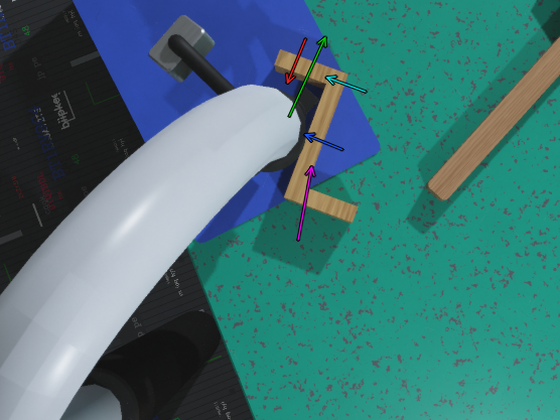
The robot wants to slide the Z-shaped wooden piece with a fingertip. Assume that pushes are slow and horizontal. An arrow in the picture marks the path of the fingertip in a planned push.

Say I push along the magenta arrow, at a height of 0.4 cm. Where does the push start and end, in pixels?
From [298, 239] to [311, 167]

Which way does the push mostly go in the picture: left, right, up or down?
up

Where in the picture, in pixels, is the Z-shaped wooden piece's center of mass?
[315, 137]

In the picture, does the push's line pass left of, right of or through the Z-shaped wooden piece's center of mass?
Through it

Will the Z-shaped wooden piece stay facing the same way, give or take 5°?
Yes.
